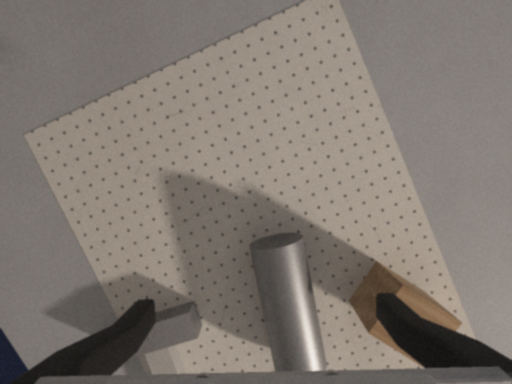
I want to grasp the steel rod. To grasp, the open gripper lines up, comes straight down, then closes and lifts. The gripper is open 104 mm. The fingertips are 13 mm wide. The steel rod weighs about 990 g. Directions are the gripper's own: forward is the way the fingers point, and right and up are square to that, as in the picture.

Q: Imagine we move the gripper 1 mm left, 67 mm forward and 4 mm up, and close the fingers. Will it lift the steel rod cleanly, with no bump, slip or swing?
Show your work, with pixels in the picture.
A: Open fingertips: (184, 259) and (339, 255)
Their height above the table: 45 mm
Way in: clear.
Between the pads: nothing. They close 5 mm short of it.
Answer: No.

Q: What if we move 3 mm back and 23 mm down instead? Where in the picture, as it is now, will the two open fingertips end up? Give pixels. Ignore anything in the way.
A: (156, 361) and (378, 356)

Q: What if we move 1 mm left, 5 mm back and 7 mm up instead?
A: (148, 302) and (378, 296)

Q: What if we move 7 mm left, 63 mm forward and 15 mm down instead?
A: (175, 290) and (332, 285)

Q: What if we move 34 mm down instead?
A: (159, 379) and (375, 374)

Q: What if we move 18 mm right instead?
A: (192, 310) and (414, 305)

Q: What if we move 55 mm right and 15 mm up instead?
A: (271, 277) and (496, 271)

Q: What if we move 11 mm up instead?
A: (152, 289) and (375, 283)
